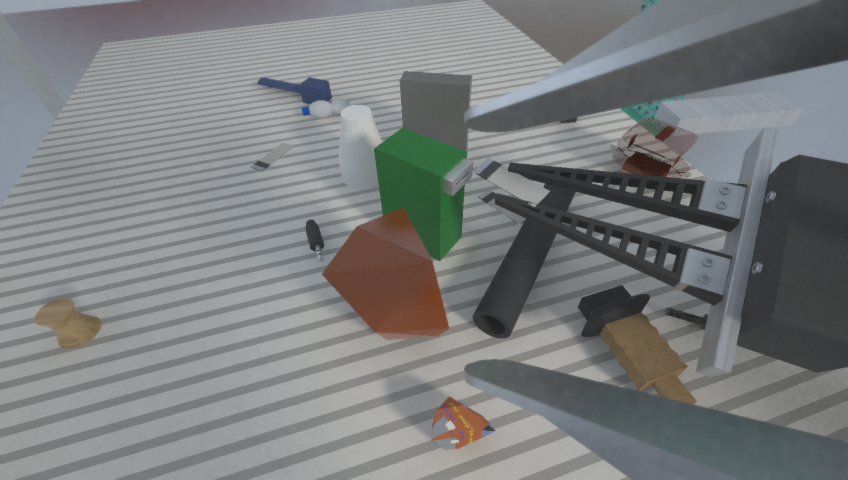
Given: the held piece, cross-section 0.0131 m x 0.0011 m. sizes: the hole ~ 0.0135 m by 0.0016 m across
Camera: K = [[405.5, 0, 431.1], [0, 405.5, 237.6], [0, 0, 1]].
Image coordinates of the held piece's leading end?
(481, 164)

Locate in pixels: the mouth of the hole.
(462, 178)

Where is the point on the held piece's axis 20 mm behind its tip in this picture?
(508, 180)

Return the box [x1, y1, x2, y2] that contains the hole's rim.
[456, 171, 469, 185]

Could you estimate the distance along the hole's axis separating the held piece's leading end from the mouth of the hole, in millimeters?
7.1

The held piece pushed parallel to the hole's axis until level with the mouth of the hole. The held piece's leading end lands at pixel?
(470, 160)

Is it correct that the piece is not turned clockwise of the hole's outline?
Yes

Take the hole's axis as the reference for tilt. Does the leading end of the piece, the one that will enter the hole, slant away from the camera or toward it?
away

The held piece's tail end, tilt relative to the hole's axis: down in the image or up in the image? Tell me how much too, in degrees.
7° down

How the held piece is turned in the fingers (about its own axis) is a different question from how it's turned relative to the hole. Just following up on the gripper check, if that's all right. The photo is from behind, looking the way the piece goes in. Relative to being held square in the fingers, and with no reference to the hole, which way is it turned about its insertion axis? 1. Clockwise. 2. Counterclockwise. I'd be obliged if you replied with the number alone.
1
